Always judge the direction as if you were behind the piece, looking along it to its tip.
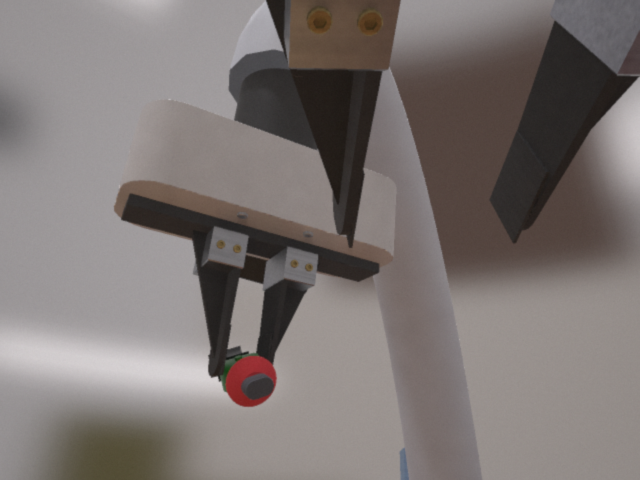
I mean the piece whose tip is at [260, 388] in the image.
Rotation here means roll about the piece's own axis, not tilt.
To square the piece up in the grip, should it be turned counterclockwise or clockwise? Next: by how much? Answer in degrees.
counterclockwise, 26.3°
